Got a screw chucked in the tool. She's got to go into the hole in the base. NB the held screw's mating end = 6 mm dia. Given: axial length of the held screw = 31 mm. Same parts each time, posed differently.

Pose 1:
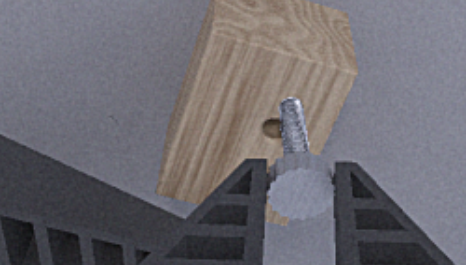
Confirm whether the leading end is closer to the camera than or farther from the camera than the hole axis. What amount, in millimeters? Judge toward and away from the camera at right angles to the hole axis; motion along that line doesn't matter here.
8 mm closer
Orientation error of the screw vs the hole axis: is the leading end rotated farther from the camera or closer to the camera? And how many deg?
0.6 degrees closer
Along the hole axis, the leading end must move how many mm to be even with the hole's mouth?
0 mm

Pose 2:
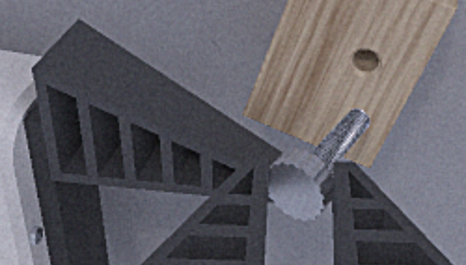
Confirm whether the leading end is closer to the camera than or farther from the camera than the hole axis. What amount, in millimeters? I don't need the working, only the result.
10 mm farther
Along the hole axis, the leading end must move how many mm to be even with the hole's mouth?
9 mm

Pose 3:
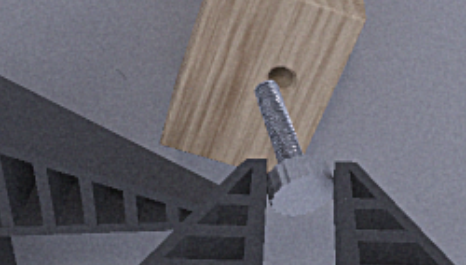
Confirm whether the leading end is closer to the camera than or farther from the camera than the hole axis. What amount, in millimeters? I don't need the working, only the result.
1 mm closer
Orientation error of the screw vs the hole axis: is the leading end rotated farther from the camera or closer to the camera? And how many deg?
14.4 degrees closer
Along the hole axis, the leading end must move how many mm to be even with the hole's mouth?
5 mm

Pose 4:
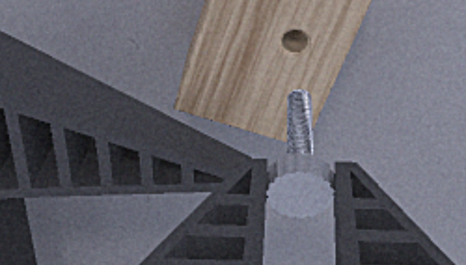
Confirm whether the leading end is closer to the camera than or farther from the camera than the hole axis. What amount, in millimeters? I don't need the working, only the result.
10 mm farther
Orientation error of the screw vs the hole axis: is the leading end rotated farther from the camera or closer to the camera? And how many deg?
6.7 degrees closer
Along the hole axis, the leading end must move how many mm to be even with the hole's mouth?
9 mm

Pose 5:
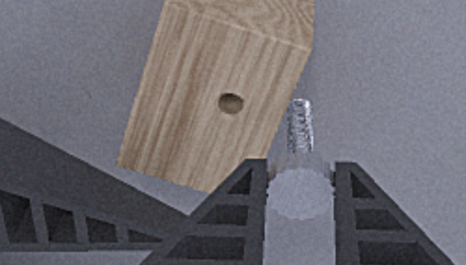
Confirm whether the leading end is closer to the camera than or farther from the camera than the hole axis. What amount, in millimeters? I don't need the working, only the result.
4 mm closer
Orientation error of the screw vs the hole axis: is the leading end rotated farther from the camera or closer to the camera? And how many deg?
0.3 degrees farther
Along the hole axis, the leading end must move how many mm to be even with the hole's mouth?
2 mm

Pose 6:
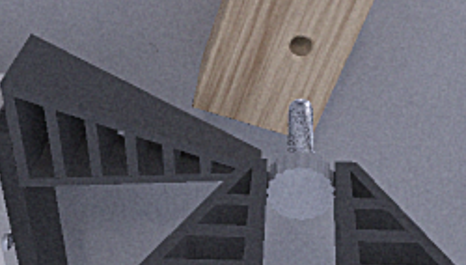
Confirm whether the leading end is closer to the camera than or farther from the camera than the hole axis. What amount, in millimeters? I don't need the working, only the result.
0 mm
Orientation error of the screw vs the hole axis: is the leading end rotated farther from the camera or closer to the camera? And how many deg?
0.0 degrees
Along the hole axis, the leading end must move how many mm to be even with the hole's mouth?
28 mm

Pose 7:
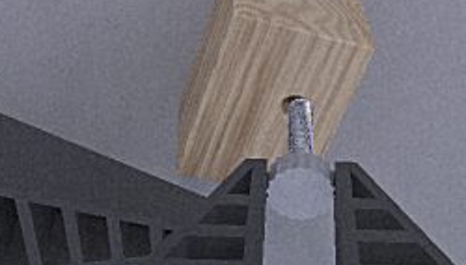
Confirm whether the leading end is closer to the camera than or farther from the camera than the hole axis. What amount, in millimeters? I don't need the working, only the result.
4 mm closer
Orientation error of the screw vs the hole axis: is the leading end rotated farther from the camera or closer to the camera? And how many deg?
3.6 degrees farther
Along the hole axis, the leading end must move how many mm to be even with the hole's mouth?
6 mm

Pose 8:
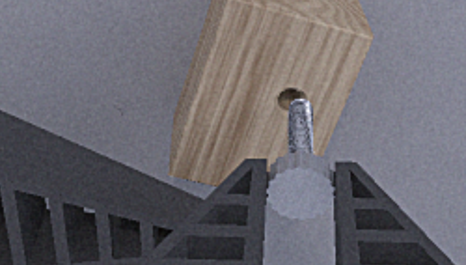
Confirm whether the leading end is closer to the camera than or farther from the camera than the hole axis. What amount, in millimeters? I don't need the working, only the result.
0 mm
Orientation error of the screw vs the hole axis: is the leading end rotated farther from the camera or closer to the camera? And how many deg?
3.1 degrees closer
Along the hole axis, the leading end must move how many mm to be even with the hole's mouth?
3 mm
